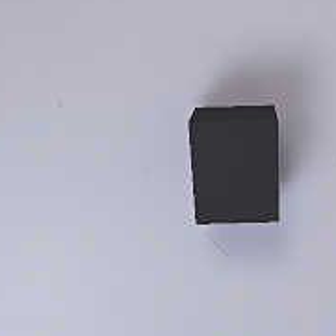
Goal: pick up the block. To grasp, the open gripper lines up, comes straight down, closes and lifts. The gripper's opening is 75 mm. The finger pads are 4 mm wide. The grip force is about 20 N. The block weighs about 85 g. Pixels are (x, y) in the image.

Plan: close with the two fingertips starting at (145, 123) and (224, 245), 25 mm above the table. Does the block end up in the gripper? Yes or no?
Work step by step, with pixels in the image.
Way in: clear.
The fingers overlap it by 20 mm from their tips.
They only catch its edge, so the first finger pushes it aside.
Answer: No
